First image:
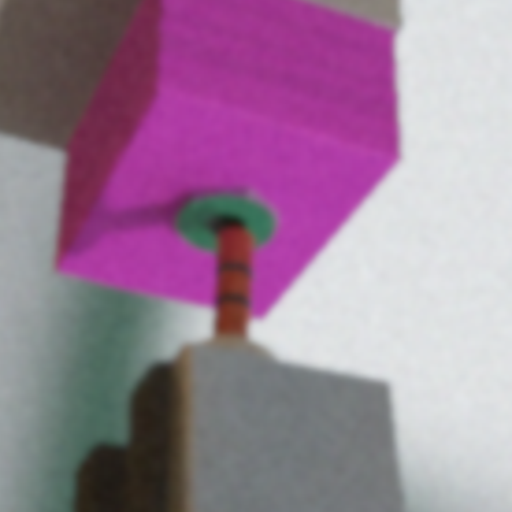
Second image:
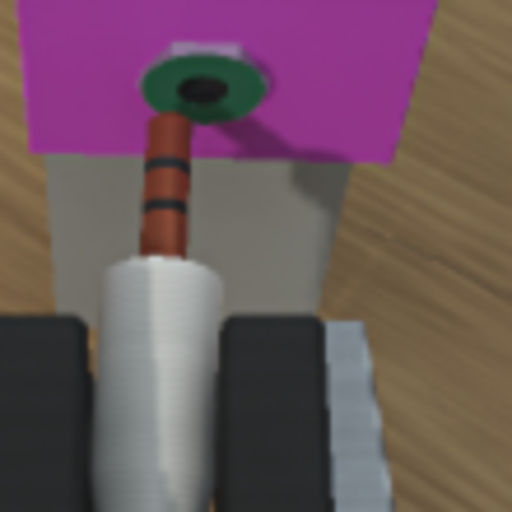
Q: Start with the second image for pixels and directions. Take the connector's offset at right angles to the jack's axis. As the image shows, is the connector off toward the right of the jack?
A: No
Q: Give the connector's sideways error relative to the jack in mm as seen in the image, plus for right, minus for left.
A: -2.5 mm
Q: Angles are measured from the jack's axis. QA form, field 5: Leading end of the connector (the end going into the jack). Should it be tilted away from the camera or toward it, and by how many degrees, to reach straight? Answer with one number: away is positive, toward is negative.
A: 2°
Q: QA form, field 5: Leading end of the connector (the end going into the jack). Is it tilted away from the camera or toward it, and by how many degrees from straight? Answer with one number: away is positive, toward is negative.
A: -2°
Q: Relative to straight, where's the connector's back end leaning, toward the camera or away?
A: It's leaning away from the camera.
